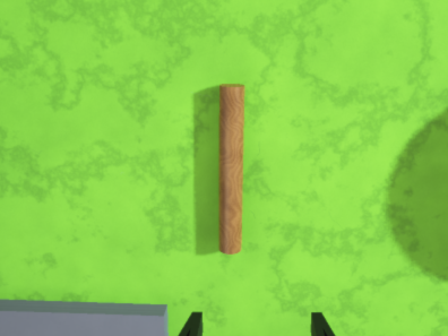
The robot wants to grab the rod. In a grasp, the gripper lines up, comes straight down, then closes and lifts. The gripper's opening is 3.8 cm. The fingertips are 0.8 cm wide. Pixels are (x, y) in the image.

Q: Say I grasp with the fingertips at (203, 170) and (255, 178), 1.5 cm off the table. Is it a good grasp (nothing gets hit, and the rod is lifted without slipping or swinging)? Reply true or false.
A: false
